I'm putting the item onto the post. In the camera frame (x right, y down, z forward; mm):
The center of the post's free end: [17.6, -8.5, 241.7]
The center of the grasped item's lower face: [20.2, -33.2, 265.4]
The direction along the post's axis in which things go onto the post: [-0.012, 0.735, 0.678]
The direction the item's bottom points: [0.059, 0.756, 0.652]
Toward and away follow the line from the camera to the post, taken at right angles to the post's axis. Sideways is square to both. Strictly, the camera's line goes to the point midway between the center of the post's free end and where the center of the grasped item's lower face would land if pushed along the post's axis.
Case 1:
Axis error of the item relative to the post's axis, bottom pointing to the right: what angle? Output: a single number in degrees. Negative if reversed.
+4
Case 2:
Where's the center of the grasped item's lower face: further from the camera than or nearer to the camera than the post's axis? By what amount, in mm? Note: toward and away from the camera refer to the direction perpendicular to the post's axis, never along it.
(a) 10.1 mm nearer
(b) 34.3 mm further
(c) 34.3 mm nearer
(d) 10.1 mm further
b
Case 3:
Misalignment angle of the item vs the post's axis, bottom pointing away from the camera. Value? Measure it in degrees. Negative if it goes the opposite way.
-1
